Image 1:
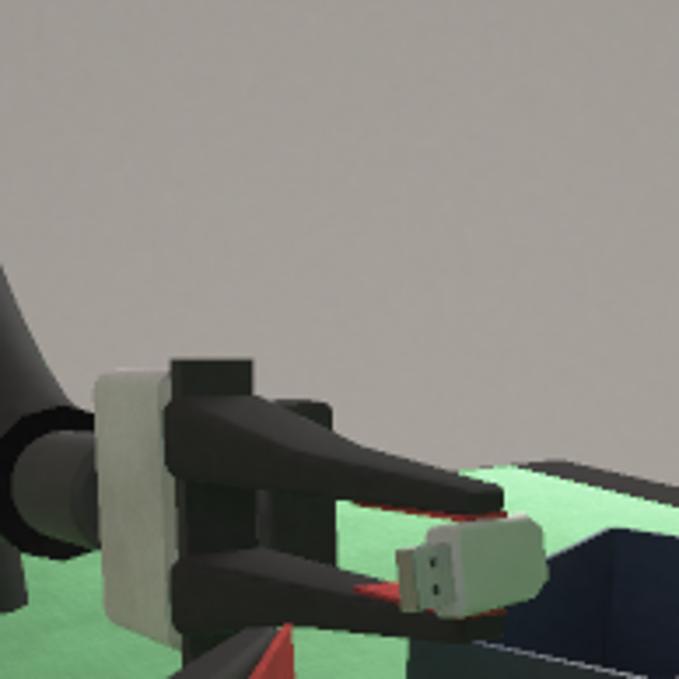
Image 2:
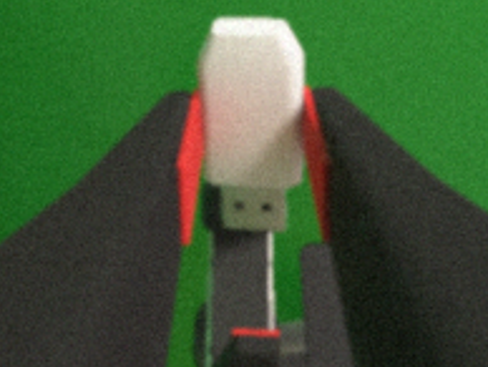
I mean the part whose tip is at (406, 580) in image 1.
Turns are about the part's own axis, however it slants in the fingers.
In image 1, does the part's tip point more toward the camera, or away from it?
Toward

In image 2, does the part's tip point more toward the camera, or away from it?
Away

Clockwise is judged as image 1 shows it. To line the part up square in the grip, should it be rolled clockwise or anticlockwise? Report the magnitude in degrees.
Clockwise, 7°
